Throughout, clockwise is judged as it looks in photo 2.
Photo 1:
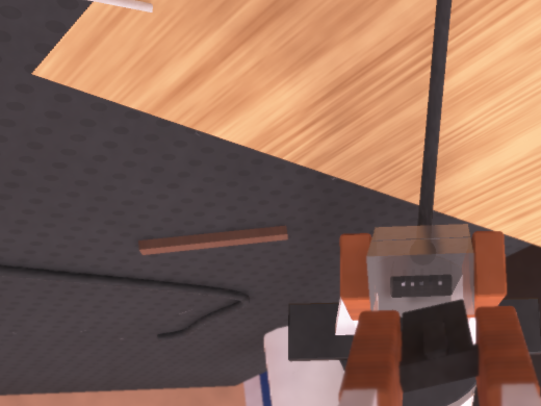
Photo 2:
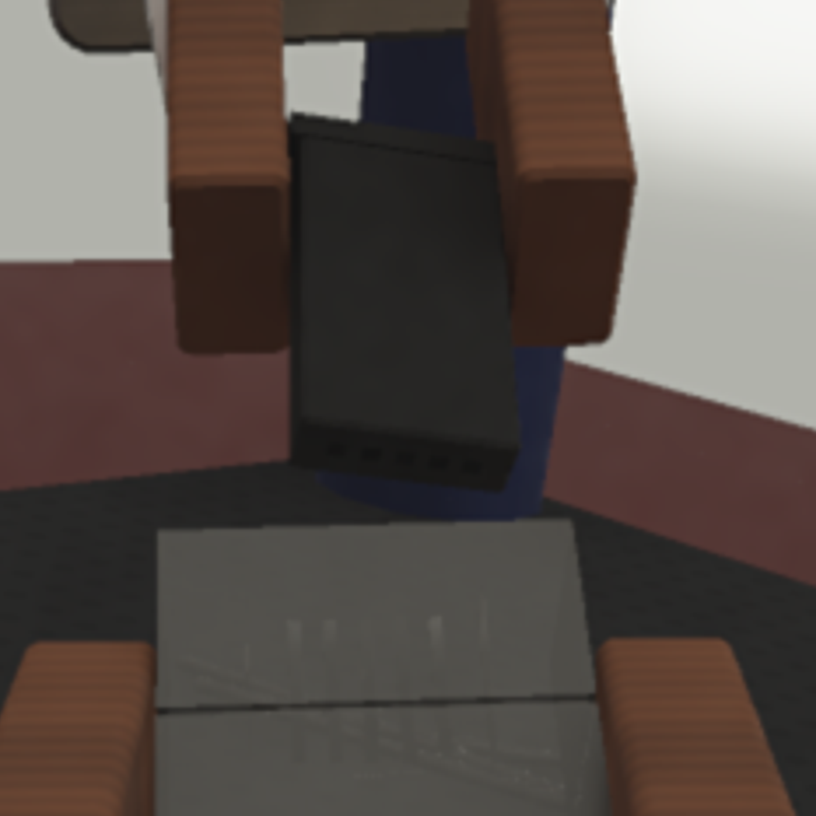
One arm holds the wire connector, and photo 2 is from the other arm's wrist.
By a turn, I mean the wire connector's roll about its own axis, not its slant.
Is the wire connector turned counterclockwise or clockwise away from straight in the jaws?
Clockwise

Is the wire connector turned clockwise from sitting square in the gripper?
Yes
